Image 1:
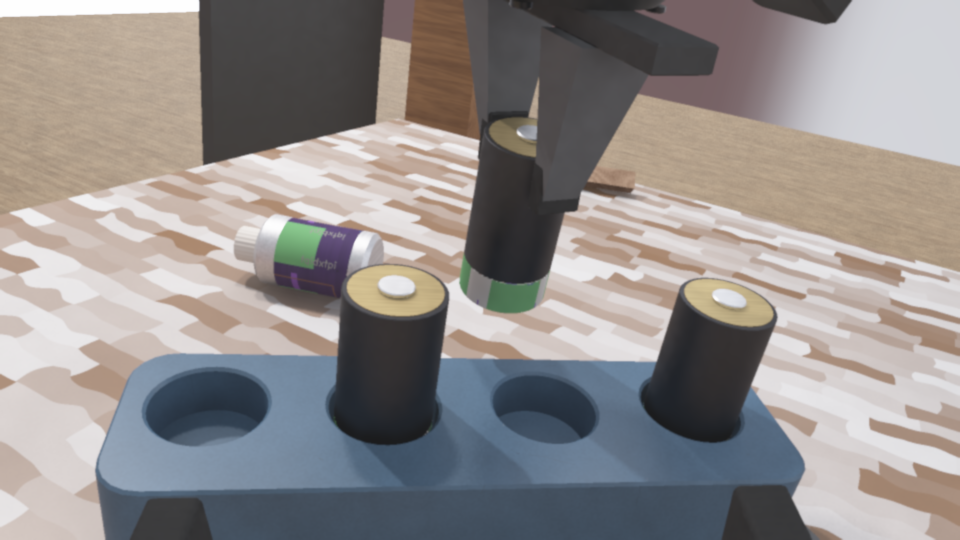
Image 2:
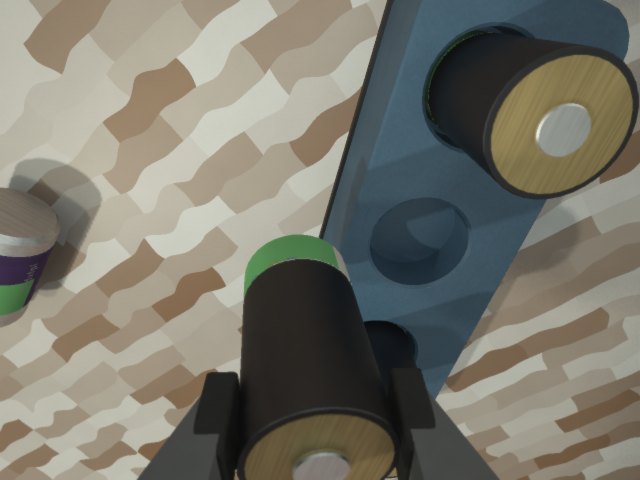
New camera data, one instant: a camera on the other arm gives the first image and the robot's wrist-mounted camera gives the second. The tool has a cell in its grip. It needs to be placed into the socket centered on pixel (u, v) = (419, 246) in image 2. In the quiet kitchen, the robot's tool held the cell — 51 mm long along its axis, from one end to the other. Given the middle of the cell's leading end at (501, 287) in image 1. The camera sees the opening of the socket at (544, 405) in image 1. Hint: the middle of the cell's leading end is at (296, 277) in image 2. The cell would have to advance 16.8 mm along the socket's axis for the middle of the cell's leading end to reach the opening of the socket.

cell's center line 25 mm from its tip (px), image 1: (516, 217)
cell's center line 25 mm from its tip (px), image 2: (305, 348)
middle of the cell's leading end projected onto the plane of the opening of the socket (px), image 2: (297, 245)
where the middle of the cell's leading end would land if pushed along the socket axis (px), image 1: (493, 333)
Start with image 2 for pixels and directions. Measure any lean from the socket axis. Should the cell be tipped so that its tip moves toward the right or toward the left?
Its tip should move toward the right.
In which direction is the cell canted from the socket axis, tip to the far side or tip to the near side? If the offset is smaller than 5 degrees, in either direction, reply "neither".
neither
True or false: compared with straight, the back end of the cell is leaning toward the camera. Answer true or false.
false
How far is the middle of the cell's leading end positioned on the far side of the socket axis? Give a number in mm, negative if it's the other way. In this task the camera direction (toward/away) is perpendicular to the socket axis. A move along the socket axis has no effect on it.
-8.4
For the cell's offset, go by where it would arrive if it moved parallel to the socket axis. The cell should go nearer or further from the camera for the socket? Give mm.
Further, 8.4 mm.
